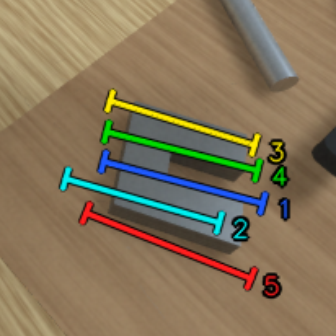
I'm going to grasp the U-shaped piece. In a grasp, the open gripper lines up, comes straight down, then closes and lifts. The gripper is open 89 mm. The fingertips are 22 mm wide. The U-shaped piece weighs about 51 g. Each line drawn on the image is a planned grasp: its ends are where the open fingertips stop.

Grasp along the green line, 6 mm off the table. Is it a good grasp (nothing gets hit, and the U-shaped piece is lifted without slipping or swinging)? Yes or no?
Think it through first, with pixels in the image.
Open fingertips: [106, 131] and [257, 170]
Way in: clear.
The fingers overlap it by 9 mm from their tips.
Width at the pads: 67 mm
Once gripped, the pads press on it head-on.
Weight: about 51 g
Center of mass: [174, 171], 15 mm horizontally from the middle of where it's gripped
The pads can hold that.
Answer: Yes
